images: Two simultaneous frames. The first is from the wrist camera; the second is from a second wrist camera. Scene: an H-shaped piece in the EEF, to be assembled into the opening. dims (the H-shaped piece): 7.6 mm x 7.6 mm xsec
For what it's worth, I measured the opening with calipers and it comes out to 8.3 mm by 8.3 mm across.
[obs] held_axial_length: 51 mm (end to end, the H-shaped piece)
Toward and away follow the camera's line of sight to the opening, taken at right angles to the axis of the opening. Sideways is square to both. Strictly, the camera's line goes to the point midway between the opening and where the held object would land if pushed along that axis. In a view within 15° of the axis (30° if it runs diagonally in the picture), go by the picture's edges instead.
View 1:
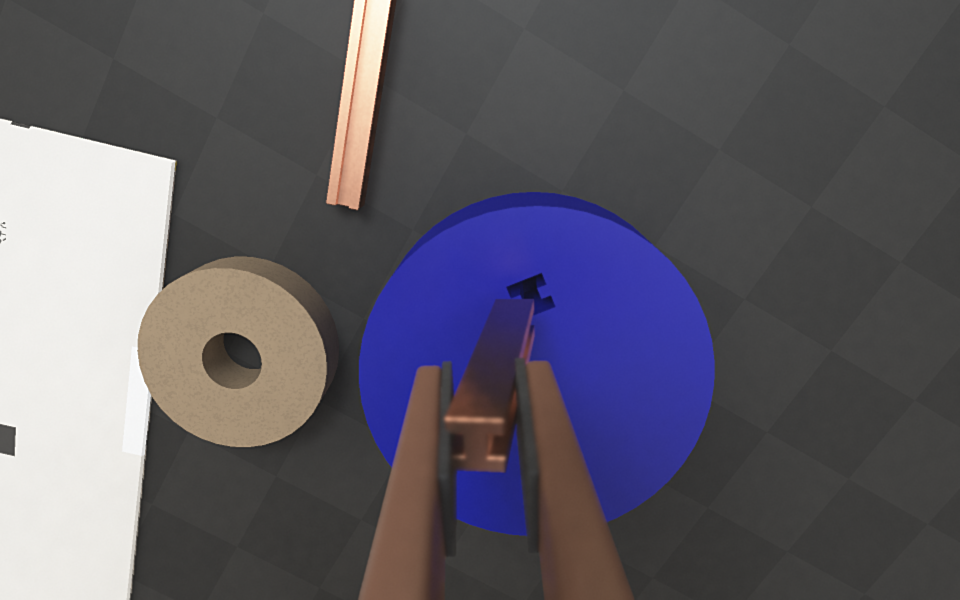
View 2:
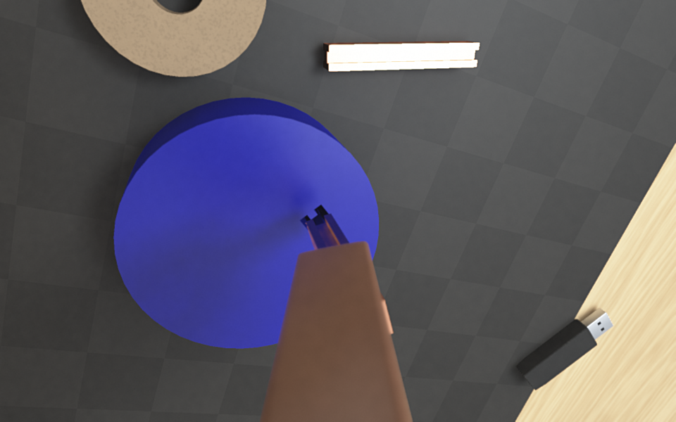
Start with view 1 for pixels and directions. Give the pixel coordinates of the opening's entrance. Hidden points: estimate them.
[530, 296]
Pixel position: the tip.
[515, 316]
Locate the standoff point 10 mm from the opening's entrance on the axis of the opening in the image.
[532, 310]
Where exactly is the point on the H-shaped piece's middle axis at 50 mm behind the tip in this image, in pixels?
[476, 441]
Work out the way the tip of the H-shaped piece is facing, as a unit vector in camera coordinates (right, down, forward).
[0.15, -0.30, 0.94]
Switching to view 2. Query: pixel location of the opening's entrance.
[317, 221]
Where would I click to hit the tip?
[321, 229]
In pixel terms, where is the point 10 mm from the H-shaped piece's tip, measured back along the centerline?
[328, 242]
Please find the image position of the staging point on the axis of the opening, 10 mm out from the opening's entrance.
[325, 235]
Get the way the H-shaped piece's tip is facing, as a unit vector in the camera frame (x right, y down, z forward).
[-0.21, -0.31, 0.93]
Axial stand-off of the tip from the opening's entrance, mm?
12 mm
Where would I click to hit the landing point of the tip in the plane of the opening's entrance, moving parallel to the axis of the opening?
[312, 212]
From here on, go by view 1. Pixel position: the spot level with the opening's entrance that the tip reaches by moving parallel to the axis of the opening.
[514, 300]
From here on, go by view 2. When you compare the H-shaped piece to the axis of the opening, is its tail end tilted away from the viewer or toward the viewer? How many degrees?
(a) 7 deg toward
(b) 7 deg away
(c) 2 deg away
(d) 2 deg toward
a
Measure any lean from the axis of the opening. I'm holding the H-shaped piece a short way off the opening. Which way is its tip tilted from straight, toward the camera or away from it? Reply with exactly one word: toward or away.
away
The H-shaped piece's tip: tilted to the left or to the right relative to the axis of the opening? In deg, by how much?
0 deg
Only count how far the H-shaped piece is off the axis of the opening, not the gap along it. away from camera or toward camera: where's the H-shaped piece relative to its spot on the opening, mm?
toward camera, 4 mm
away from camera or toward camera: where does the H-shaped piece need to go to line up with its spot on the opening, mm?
away from camera, 4 mm
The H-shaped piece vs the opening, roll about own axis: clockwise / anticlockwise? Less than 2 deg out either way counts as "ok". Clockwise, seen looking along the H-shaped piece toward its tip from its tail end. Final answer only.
Clockwise
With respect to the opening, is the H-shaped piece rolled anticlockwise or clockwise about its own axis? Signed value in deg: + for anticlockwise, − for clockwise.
-20
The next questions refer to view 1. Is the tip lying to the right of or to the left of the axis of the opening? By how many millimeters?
Left, 4 mm
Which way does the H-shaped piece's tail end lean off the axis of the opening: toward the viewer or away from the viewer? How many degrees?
Away, 1 deg
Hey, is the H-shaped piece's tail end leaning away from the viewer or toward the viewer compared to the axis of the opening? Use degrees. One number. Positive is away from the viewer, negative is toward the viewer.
1
